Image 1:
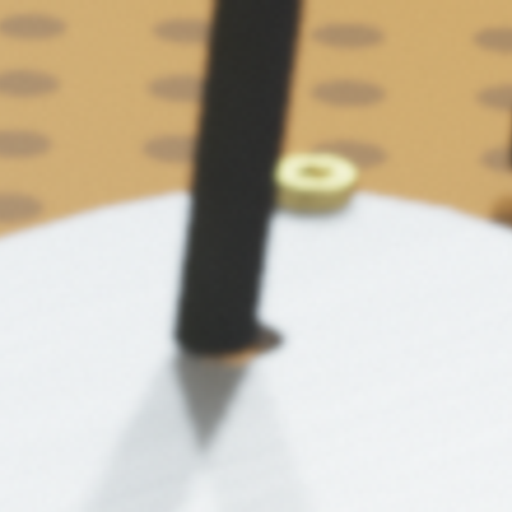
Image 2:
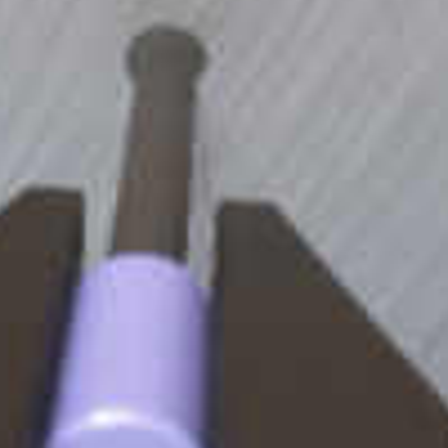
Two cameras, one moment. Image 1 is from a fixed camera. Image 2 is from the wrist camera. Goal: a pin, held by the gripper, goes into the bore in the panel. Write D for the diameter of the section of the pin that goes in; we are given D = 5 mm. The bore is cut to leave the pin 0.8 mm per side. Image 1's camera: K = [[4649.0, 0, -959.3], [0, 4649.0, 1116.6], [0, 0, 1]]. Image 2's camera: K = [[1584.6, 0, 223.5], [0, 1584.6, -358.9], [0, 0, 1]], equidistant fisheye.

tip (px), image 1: (212, 347)
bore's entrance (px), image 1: (228, 337)
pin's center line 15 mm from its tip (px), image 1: (247, 84)
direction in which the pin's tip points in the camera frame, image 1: [-0.01, 0.88, 0.48]
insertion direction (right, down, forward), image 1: [0.06, 0.83, 0.55]
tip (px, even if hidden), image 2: (165, 90)
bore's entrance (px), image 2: (166, 62)
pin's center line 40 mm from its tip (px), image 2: (136, 355)
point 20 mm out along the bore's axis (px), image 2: (152, 195)
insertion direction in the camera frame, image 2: [0.01, -0.21, 0.98]
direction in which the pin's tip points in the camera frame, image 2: [0.01, -0.11, 0.99]
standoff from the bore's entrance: 0.4 mm
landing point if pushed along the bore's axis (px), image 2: (165, 88)
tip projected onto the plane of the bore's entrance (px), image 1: (211, 353)
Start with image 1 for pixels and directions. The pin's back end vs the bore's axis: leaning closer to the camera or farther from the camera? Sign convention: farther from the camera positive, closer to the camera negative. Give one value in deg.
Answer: +5.5
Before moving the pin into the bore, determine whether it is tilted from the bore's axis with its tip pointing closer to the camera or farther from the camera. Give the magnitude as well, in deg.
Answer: closer, 5.5 degrees
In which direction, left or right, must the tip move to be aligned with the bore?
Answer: right
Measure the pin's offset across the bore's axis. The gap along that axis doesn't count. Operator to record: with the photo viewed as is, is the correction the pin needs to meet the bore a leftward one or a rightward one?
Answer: Rightward
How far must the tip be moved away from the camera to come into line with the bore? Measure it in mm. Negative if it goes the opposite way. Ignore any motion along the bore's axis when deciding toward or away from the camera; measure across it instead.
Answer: +2.2
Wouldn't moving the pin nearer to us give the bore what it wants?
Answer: No
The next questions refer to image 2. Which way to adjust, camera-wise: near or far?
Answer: Near.
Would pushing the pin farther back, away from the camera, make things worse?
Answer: Yes
